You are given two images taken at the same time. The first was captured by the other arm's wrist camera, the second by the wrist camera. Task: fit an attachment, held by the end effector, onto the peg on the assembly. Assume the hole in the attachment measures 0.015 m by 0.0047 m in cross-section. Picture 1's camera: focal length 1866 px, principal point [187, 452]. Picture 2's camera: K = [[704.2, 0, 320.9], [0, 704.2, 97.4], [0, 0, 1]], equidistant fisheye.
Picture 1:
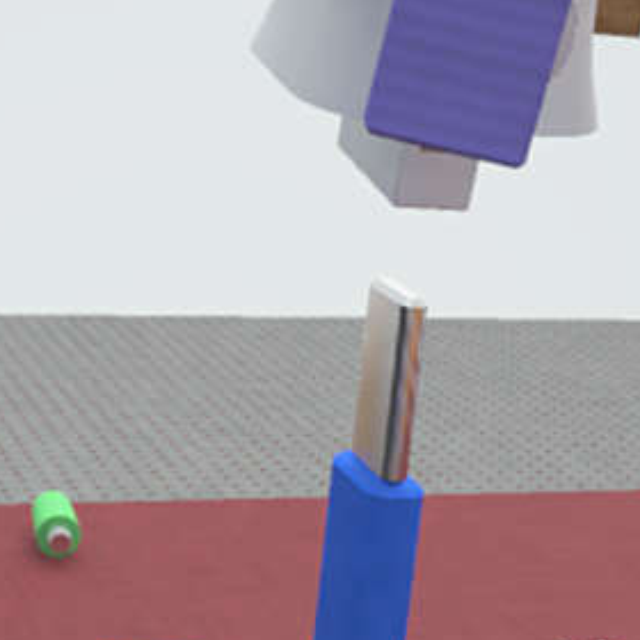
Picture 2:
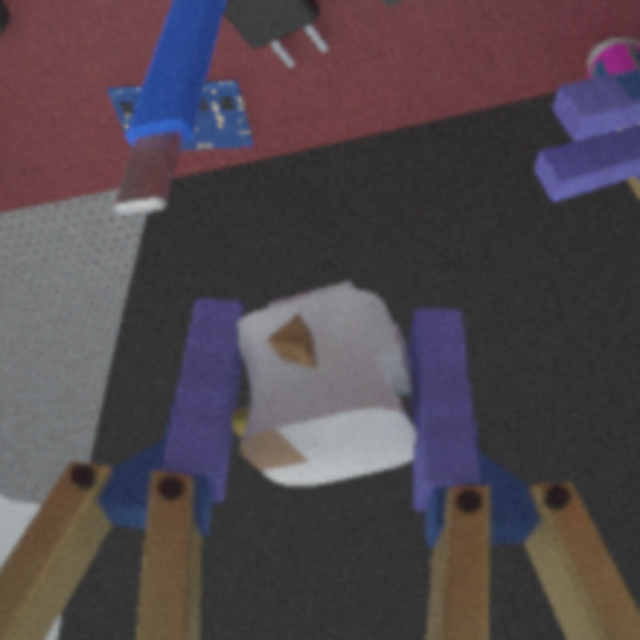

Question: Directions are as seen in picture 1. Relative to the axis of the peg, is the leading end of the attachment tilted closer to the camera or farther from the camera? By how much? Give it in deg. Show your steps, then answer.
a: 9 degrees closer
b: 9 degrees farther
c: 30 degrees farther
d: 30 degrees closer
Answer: If it were straight, the attachment would be seen about 82° from end-on
It's seen about 73° from end-on
Its tail end leans 82 - 73 = 9° closer to the camera, so its leading end points farther from the camera
Final answer: b
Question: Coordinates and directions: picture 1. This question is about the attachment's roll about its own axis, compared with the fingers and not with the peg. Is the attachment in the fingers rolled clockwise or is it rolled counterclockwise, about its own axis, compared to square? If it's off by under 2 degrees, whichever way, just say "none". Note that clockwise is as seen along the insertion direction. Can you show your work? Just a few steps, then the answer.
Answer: Across its leading end, its midline runs from [362, 175] to [437, 180]
Square in the fingers, that would run from [360, 171] to [439, 184]
So it's rolled about 19° counterclockwise
Final answer: Counterclockwise
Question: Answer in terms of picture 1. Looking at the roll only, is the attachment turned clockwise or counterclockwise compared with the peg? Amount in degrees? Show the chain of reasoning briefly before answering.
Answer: Across its leading end, its midline runs from [362, 175] to [437, 180]
Matched to the peg, that would run from [361, 175] to [437, 180]
So it's rolled about 1° counterclockwise
Final answer: Counterclockwise, 1 degree
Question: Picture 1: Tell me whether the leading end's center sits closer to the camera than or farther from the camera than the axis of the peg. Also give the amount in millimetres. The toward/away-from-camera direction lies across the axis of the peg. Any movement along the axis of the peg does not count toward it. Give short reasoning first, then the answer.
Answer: Picture 1: leading end at [399, 178], peg at [398, 287]
Picture 2: leading end at [314, 301], peg at [138, 209]
Let g be the gap along the axis, d the offset away from picture 1's camera, and s the offset to the right in picture 1
s ≈ -1.2 mm
In picture 1 it looks 10.7 mm out along the axis: 0.98 g + 0.2 d = 10.7
In picture 2 it looks 40.4 mm across the axis (right is positive): -0.96 d - 0.28 s = 40.4
Solving: g = 19.4 mm, d = -41.7 mm
Final answer: Closer, 41.7 mm
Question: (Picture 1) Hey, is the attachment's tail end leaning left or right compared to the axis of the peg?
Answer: Right
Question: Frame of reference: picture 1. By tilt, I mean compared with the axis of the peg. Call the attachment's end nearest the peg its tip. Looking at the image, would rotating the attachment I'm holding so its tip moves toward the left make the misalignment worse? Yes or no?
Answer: Yes
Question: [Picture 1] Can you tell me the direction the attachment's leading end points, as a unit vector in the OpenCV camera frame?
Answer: [-0.14, 0.89, 0.44]
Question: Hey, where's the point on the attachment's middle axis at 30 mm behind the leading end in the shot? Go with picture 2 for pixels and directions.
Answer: [331, 428]
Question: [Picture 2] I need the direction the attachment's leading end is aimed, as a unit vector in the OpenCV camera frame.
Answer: [-0.11, -0.62, 0.78]
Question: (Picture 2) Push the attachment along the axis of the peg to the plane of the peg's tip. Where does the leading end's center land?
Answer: [318, 229]
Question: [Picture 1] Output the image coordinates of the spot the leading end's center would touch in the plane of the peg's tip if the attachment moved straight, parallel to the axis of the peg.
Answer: [378, 367]
